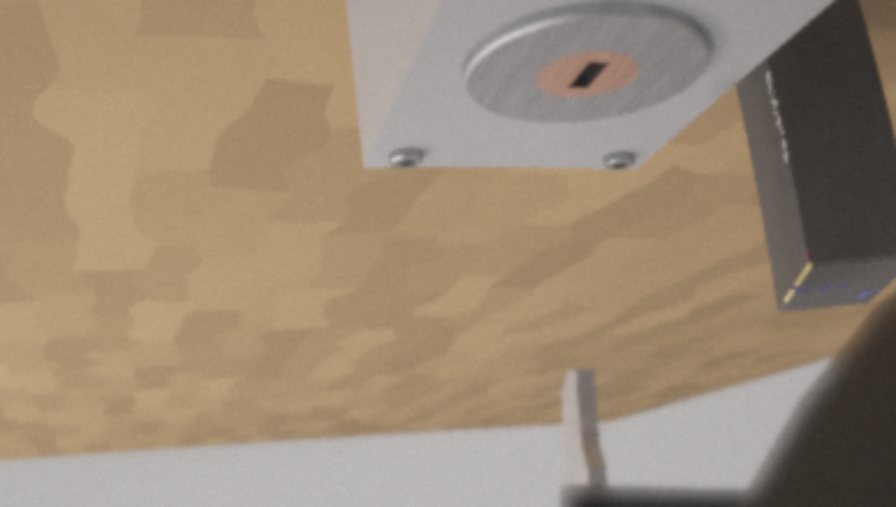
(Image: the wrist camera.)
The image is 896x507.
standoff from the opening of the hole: 38.3 mm
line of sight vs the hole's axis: 65°
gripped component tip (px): x=581, y=369
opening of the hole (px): x=588, y=75
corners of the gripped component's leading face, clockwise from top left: x=568, y=369, x=587, y=367, x=594, y=369, x=575, y=370

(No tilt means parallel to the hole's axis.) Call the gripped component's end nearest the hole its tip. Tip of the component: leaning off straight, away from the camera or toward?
Toward

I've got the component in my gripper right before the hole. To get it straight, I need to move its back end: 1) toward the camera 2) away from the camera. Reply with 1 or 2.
1
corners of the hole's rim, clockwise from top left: x=589, y=60, x=609, y=62, x=587, y=88, x=567, y=87

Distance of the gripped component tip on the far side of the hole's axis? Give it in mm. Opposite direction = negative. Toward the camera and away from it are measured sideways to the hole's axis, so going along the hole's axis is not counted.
-5.7

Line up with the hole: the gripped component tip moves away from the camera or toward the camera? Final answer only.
away

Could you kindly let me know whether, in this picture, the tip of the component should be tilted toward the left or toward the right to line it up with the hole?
The tip should be tilted toward the left.

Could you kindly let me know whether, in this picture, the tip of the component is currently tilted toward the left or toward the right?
The tip is tilted toward the right.
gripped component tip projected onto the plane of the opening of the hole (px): x=537, y=62
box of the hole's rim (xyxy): [567, 60, 609, 88]
